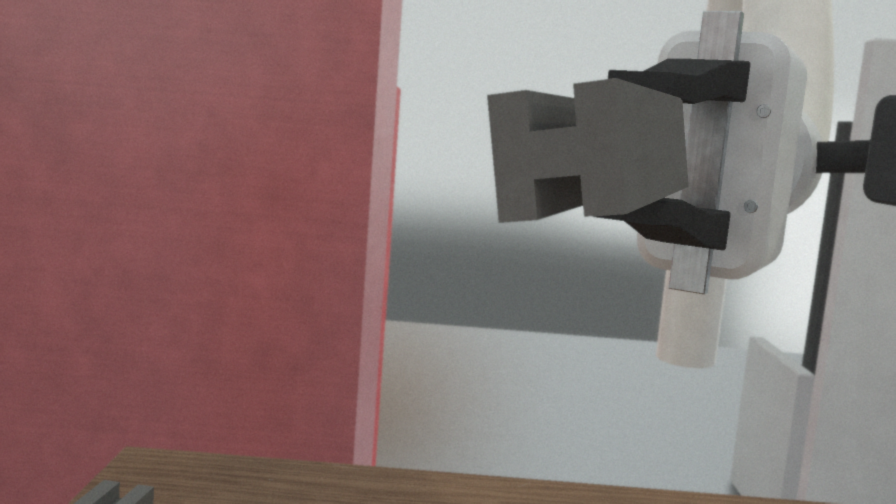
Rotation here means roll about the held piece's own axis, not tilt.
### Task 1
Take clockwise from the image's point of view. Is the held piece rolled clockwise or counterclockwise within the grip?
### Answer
counterclockwise
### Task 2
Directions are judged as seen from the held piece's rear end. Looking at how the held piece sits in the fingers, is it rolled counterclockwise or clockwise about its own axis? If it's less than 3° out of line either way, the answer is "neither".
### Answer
clockwise
